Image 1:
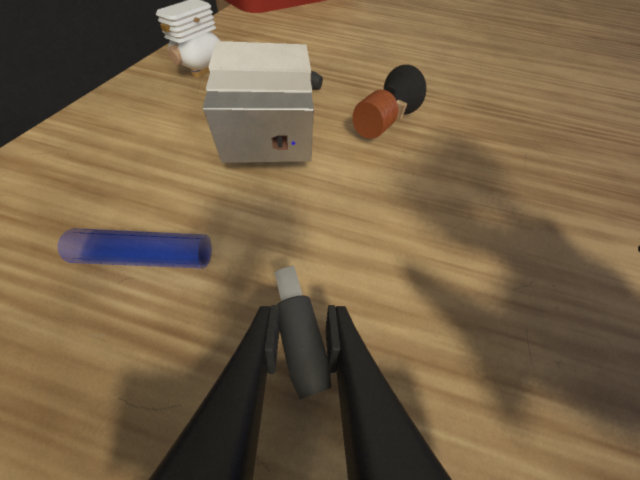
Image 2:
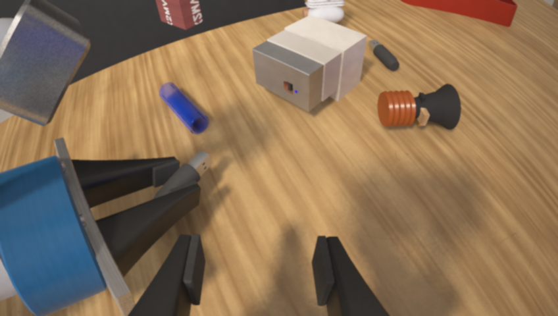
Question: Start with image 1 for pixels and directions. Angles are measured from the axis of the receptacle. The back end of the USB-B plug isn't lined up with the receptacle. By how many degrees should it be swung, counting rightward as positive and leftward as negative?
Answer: -11°
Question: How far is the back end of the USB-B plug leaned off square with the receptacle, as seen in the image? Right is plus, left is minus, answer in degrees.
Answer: 11°
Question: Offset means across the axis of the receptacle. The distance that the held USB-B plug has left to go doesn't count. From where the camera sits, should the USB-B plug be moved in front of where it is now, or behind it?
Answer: in front
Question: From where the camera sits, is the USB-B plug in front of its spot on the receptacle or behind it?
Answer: behind
